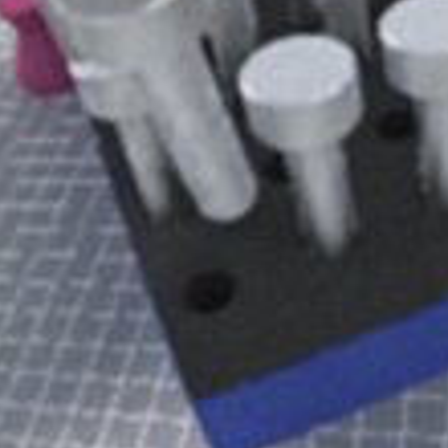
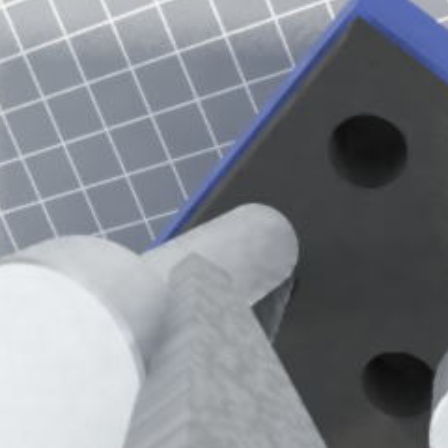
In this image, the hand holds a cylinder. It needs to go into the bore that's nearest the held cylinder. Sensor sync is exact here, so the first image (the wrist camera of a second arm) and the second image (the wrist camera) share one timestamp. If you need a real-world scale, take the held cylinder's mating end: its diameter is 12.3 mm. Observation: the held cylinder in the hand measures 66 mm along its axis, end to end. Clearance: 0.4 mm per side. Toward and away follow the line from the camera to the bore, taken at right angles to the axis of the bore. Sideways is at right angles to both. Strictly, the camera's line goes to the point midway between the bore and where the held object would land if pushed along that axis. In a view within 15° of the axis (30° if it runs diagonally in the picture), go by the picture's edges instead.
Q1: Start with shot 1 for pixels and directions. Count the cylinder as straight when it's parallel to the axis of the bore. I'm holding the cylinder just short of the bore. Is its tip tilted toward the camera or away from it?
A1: Away from the camera.
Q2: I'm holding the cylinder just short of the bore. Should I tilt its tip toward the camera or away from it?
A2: Toward the camera.
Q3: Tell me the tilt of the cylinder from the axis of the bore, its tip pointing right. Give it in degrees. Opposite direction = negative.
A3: 5
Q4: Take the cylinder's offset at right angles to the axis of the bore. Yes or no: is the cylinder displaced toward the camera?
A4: Yes
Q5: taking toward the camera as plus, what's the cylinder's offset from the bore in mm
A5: +7.4 mm
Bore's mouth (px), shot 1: (208,289)
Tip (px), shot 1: (226,192)
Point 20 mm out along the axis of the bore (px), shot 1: (186,228)
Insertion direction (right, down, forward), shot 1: [0.09, 0.71, 0.70]
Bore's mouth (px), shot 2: (367,153)
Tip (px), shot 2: (256,246)
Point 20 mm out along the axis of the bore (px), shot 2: (353,201)
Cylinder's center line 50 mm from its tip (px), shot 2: (104,339)
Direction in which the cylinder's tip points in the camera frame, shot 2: [0.42, -0.02, 0.91]
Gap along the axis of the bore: 32.4 mm
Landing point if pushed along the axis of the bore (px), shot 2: (293,163)
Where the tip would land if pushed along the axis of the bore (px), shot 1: (258,297)
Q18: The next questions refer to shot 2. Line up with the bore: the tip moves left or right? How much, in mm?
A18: Right, 10.7 mm
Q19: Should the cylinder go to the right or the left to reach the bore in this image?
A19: The right
